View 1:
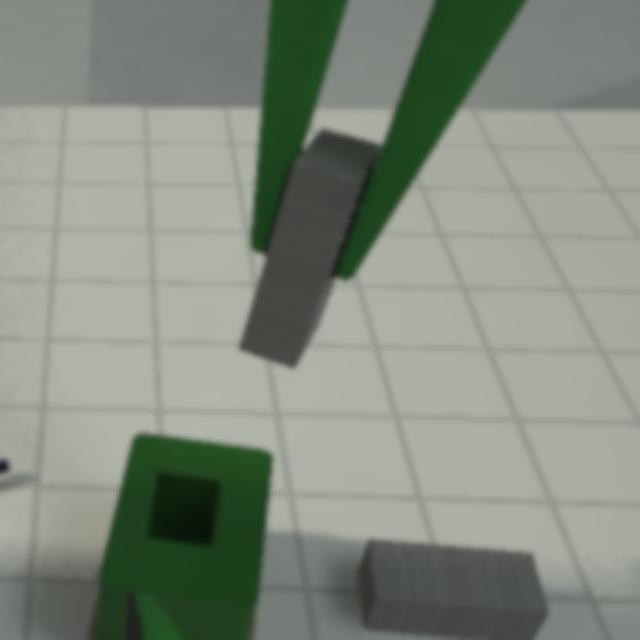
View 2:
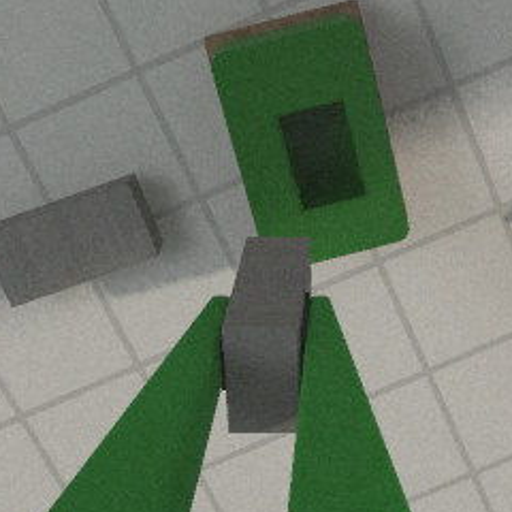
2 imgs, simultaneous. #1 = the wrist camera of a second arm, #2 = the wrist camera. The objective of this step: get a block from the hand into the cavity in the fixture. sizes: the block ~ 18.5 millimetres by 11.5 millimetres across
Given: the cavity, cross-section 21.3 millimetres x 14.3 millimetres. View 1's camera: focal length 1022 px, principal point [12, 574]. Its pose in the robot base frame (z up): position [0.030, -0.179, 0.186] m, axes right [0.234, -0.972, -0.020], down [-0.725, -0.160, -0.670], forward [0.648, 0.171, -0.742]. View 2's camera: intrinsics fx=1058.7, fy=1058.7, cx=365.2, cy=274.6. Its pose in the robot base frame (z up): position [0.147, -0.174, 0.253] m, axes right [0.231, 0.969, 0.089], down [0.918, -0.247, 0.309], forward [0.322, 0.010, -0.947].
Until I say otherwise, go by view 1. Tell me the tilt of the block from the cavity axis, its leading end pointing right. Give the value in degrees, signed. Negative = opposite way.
-6
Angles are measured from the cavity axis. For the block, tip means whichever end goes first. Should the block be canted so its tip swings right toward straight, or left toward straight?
Right
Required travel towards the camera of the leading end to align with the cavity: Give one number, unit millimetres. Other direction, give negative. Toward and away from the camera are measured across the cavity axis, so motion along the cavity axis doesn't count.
13.3
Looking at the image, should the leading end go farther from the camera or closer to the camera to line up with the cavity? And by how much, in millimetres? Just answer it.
closer, 13.3 mm
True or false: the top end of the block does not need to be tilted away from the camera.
True
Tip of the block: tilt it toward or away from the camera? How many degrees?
Away, 5°
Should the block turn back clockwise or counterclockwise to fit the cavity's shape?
counterclockwise
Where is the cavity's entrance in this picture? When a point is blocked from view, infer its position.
[183, 505]
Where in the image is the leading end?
[278, 339]
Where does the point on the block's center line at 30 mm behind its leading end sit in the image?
[327, 192]
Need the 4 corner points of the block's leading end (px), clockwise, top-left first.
[264, 310], [318, 328], [294, 370], [237, 350]
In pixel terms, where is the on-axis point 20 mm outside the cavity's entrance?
[194, 435]
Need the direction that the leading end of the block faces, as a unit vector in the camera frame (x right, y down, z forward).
[-0.11, 0.70, 0.70]
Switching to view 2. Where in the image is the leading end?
[280, 282]
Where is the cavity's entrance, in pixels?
[323, 157]
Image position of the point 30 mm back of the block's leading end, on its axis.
[266, 359]
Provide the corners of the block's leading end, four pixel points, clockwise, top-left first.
[247, 235], [310, 235], [312, 326], [251, 326]
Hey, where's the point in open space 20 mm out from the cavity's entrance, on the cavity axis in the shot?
[328, 178]
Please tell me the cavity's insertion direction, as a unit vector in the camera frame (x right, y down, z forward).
[-0.09, -0.31, 0.95]
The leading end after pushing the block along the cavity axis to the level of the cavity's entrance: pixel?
[278, 229]
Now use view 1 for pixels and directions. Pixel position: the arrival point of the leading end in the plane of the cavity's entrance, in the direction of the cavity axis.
[250, 474]
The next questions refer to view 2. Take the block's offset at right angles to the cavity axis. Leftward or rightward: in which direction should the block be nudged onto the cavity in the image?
Rightward
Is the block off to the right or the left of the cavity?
It's off to the left.
